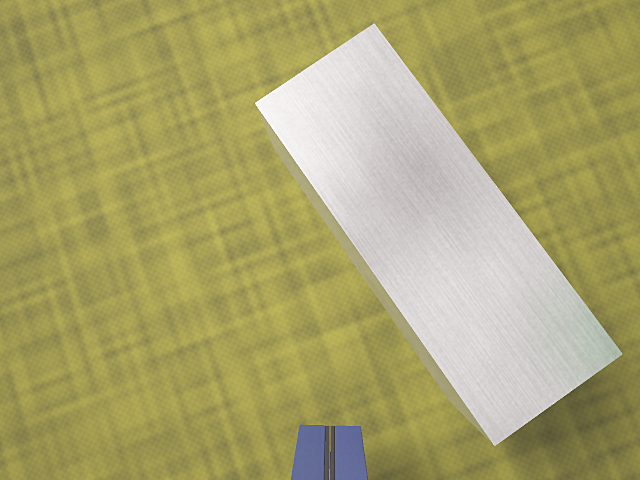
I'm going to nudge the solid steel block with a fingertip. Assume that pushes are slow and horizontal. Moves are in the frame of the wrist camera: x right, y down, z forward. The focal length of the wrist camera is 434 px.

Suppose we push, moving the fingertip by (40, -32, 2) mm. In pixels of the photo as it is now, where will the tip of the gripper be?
(488, 320)

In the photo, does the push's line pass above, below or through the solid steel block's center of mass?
Below it

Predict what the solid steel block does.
It slides, and turns counterclockwise by about 25° (seen from above).
